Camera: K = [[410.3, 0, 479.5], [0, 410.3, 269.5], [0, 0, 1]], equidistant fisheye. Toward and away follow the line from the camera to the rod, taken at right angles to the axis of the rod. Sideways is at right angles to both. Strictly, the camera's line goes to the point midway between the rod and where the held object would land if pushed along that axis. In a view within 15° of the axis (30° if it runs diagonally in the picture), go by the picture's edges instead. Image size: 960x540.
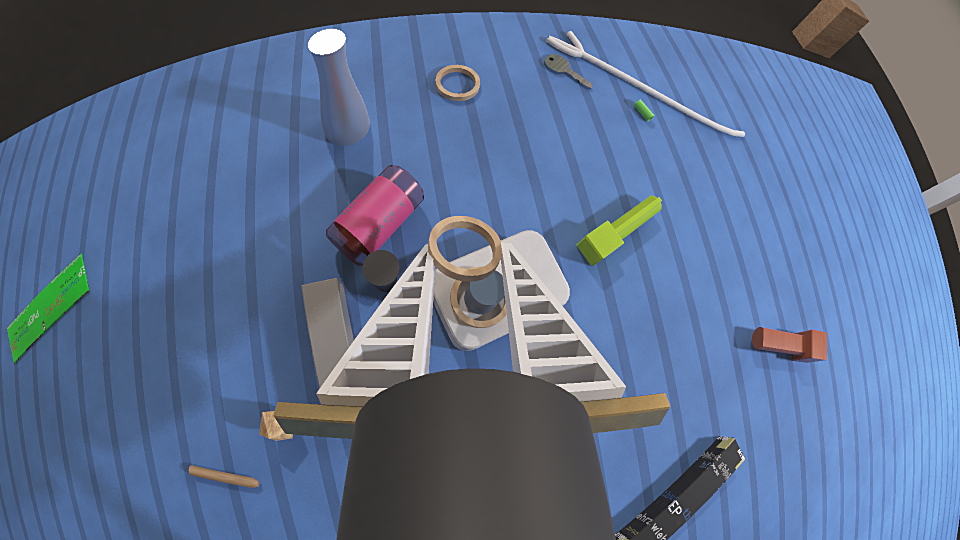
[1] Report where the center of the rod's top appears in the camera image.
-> (488, 286)
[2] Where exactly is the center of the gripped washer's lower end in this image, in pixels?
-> (464, 250)
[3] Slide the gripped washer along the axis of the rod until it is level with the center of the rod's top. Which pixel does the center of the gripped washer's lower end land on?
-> (461, 259)
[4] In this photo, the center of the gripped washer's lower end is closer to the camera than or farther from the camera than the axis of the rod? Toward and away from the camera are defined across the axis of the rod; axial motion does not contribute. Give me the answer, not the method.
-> Farther
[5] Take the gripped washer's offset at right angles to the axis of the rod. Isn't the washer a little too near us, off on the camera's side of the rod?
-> No
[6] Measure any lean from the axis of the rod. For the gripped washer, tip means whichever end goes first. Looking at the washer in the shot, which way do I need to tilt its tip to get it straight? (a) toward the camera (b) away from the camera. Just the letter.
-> b
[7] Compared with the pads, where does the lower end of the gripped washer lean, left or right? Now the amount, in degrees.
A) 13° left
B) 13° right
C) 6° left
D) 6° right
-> A
